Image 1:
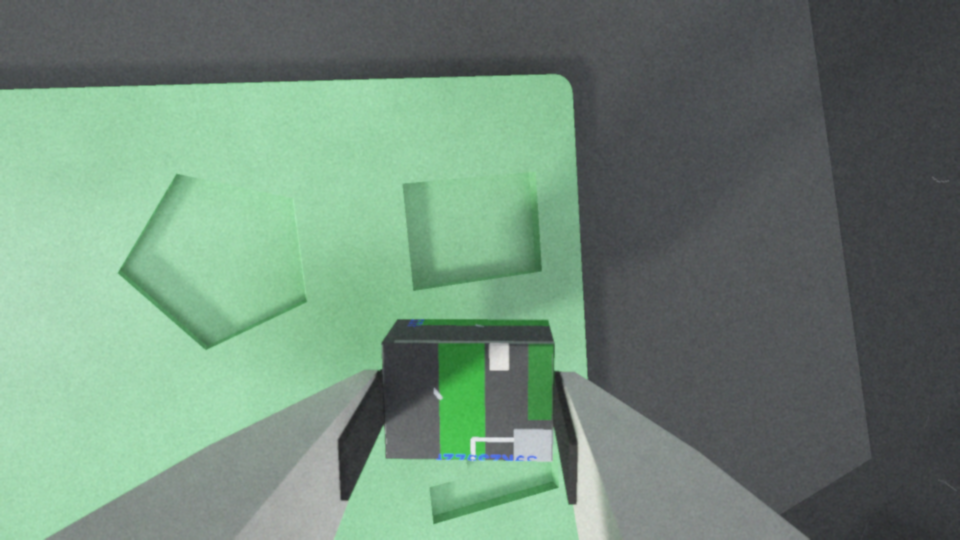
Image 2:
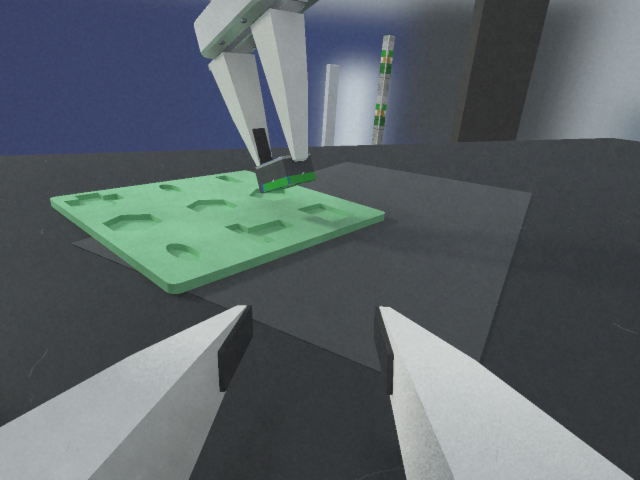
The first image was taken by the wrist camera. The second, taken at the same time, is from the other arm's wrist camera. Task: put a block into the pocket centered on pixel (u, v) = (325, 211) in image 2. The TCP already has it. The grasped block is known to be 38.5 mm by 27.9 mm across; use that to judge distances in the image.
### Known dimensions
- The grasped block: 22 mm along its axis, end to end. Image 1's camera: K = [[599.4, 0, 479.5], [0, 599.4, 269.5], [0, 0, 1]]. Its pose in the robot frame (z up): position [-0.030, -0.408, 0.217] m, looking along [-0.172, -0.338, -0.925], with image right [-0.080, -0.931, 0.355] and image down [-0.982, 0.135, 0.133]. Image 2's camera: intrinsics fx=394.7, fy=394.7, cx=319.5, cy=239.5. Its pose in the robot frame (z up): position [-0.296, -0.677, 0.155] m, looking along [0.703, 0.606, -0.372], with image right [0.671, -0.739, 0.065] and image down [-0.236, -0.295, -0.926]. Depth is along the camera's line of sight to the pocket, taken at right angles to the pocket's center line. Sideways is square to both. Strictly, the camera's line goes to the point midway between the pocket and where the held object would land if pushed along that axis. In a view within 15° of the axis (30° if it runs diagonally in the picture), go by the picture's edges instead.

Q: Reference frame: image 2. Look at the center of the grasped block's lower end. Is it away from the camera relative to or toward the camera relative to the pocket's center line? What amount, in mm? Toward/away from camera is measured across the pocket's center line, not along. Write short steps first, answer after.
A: Image 2: leading end at x=288, y=186, pocket at x=325, y=211
Image 1: leading end at x=472, y=370, pocket at x=475, y=229
Let g be the gap along the axis, d the offset away from image 2's camera, and s the offset to the right in image 2
s ≈ -32.3 mm
In image 2 it looks 17.6 mm out along the axis: 0.95 g + 0.3 d + 0.02 s = 17.6
In image 1 it looks 6.5 mm out along the axis: 0.36 g - 0.81 d + 0.46 s = 6.5
Solving: g = 24.1 mm, d = -15.6 mm
=> Toward, 15.6 mm
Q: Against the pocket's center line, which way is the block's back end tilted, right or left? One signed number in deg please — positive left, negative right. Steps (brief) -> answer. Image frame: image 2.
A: Leading end at x=288, y=186
20 mm back along its center line: x=281, y=162
If it were straight, that would be at x=288, y=161
The difference has a component of 7.4 px left
At about 1.28 px/mm, that's 7.4 / 1.28 = 5.8 mm
Its back end leans asin(5.8 / 20) = 17° that way, so its leading end points right
=> 17
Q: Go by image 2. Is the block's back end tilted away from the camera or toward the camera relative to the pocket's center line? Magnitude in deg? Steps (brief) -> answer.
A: If it were straight, the block would be seen about 76° from end-on
It's seen about 93° from end-on
Its back end leans 93 - 76 = 17° away from the camera, so its leading end points toward the camera
=> Away, 17 deg
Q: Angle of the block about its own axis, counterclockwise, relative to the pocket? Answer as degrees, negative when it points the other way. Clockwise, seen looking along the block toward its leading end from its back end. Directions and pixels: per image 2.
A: -4
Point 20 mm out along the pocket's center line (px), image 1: x=502, y=235
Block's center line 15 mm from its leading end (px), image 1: x=469, y=392
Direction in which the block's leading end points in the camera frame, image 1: [0.04, -0.18, 0.98]
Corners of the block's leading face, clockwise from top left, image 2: x=261, y=193, x=288, y=185, x=315, y=180, x=287, y=188
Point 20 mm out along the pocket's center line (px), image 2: x=327, y=189
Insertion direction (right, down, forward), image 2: [-0.06, 0.93, 0.37]
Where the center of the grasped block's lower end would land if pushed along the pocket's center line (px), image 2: x=286, y=215
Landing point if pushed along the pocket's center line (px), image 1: x=445, y=347
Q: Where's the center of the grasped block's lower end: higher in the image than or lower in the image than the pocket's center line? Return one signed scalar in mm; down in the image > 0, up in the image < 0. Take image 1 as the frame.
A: 35.1
